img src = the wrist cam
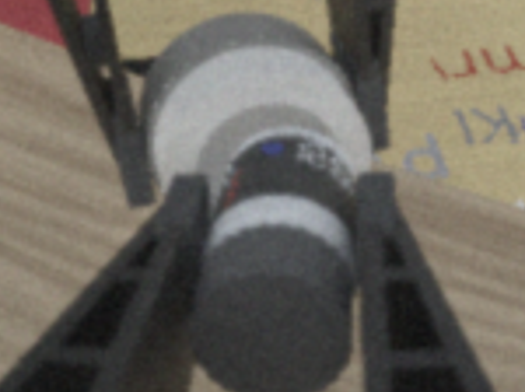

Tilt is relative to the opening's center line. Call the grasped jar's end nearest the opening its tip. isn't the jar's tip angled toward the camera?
no
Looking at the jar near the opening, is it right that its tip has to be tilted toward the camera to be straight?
Yes
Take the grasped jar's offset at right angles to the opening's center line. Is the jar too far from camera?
No
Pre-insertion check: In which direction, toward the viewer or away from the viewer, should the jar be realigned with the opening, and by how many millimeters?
Away from the viewer, 3.0 mm
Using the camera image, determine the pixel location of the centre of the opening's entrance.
[269, 170]
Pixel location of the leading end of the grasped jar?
[291, 182]
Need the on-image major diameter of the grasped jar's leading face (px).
106 px
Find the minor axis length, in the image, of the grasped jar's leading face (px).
94 px
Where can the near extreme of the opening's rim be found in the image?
[241, 111]
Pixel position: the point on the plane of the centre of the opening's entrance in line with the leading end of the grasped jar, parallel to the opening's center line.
[276, 150]
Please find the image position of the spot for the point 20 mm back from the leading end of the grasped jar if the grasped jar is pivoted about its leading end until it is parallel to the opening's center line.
[326, 254]
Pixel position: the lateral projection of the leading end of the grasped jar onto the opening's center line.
[284, 203]
